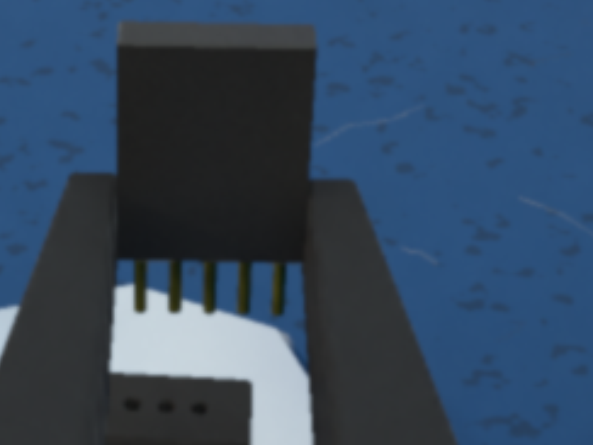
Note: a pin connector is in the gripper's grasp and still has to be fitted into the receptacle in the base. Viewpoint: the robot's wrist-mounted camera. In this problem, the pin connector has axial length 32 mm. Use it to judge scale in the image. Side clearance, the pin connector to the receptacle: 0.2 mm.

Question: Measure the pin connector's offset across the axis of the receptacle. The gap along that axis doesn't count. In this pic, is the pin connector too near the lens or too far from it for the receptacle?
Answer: Too far
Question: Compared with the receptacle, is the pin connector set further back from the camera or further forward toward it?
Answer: Further back
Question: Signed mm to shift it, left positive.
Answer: 7 mm
